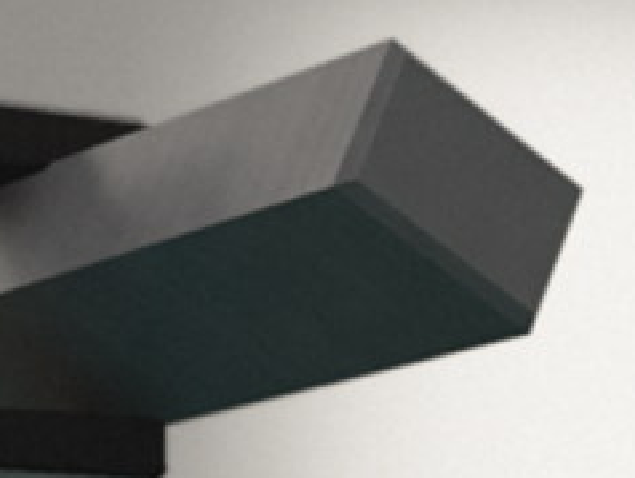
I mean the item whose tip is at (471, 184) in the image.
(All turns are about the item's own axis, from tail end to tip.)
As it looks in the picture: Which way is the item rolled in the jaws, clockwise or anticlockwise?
clockwise
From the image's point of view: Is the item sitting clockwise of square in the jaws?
yes
